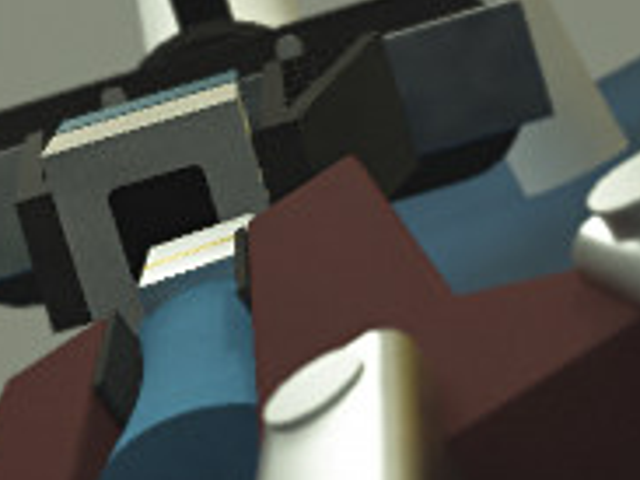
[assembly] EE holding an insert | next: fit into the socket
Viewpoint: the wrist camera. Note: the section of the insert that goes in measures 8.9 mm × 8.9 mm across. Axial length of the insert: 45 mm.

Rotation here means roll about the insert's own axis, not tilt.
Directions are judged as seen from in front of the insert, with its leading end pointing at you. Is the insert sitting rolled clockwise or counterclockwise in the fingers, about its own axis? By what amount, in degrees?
Counterclockwise, 14°
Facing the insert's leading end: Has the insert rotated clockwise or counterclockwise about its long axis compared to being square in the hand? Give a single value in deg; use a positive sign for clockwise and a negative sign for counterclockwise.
-14
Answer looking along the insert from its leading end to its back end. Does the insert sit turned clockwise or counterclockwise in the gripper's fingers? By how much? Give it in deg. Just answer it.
Counterclockwise, 14°
